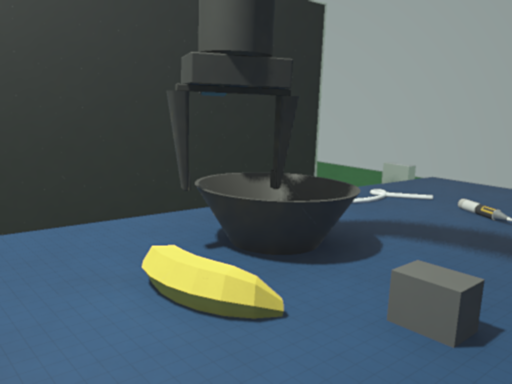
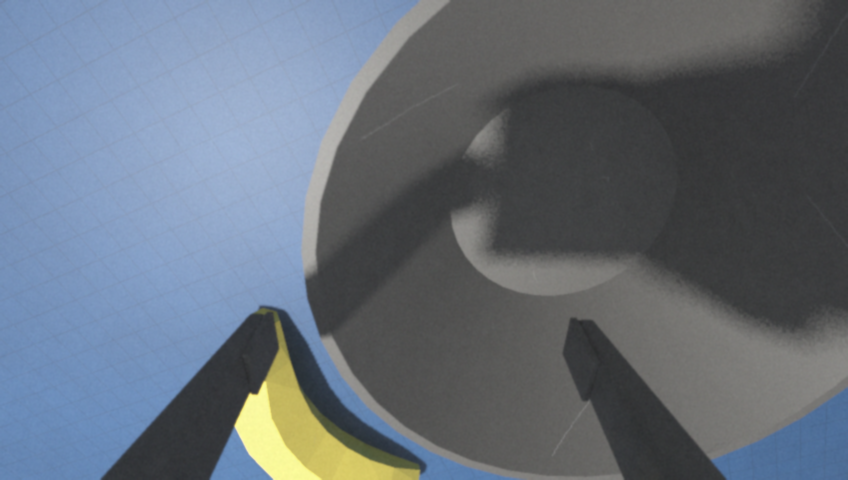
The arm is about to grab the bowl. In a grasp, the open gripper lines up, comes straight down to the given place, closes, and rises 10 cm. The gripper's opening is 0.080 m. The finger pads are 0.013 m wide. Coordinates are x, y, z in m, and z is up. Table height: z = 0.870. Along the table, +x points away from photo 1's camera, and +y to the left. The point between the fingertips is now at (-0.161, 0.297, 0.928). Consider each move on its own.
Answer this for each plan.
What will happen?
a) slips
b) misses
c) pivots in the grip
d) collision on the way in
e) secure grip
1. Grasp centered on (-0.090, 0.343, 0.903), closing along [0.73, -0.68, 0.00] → b
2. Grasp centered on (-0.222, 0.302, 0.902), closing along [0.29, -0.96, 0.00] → d
